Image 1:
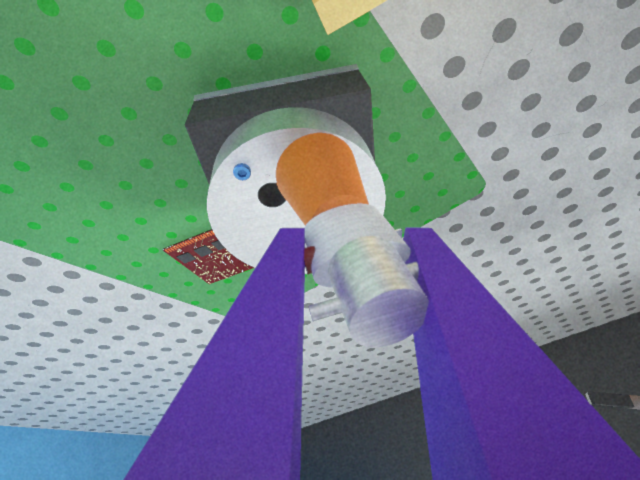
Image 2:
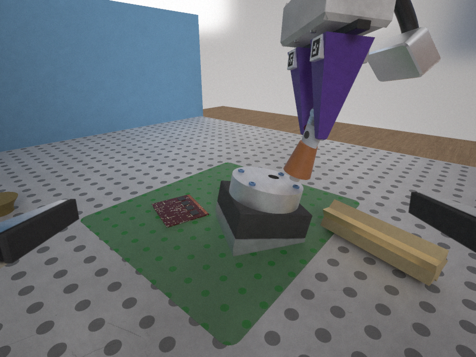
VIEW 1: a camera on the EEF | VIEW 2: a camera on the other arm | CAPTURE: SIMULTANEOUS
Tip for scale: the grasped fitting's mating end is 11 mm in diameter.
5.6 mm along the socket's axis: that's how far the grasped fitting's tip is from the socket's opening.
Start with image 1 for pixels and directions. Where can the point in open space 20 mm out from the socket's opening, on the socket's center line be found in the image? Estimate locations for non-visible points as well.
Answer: x=273, y=225
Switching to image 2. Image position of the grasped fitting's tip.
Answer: x=294, y=179
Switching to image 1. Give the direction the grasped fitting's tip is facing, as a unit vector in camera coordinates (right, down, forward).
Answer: [-0.23, -0.59, 0.78]
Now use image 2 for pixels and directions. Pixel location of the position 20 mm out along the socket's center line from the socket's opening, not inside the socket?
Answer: x=278, y=159
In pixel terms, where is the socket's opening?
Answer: x=273, y=176
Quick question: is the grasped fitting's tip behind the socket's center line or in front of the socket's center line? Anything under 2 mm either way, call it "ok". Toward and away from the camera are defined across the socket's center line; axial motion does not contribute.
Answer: In front
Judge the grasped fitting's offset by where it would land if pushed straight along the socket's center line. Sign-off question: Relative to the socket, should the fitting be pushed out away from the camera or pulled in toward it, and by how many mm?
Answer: Out away from the camera, 8 mm
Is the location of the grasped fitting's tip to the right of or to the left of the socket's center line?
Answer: Right
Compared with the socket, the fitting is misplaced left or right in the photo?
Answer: Right
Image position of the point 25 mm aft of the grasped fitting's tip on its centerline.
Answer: x=303, y=157
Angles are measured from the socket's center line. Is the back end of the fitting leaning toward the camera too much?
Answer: Yes
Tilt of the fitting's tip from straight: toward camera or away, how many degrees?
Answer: Away, 5°
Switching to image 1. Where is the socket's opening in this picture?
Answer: x=272, y=195
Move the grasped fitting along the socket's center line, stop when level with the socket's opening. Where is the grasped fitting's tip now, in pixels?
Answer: x=310, y=155
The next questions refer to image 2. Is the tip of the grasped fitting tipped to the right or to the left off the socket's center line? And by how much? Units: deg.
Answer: 6° left
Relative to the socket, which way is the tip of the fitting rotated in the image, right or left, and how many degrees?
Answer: Left, 6 degrees
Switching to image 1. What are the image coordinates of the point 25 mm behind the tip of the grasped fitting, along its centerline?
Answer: x=328, y=196
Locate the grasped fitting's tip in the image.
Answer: x=311, y=163
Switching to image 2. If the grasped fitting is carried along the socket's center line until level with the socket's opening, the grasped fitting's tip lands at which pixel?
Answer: x=292, y=184
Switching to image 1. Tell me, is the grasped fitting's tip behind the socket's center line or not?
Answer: No
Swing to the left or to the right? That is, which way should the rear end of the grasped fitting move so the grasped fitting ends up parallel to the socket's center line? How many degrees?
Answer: 7° left
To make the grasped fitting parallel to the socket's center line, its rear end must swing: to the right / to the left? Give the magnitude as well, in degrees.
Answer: 7° left
